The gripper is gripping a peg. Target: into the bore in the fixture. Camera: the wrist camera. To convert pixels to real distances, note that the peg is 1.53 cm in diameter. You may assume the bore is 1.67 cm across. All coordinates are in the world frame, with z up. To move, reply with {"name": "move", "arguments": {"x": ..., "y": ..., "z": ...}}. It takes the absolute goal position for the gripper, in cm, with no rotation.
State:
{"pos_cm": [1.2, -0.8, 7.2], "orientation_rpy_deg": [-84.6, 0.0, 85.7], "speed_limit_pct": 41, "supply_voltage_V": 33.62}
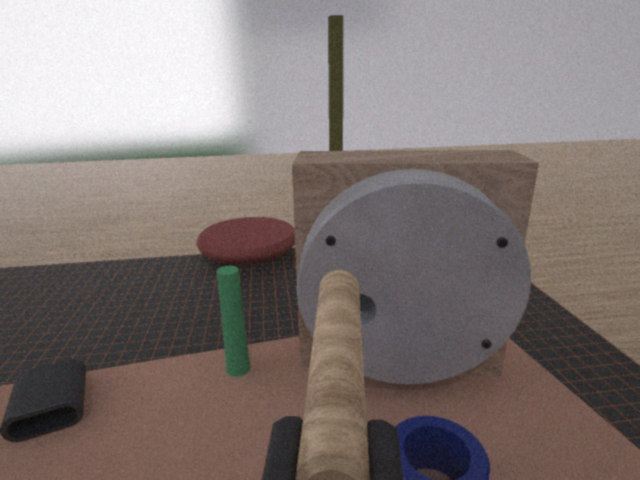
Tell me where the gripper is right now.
[1.2, -0.8, 7.2]
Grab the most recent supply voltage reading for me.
33.62 V
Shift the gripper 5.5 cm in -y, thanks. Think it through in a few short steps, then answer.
Now at [1.2, -0.8, 7.2]
Move by [0.0, -5.5, 0.0]
x: 1.2 + 0.0 = 1.2
y: -0.8 - 5.5 = -6.3
z: 7.2 + 0.0 = 7.2
Answer: {"name": "move", "arguments": {"x": 1.2, "y": -6.3, "z": 7.2}}
